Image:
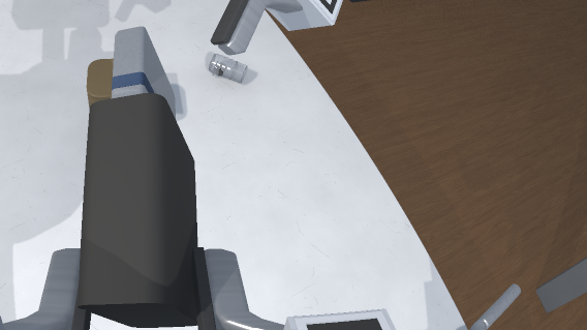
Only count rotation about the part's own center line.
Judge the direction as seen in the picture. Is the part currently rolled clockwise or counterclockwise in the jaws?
Counterclockwise
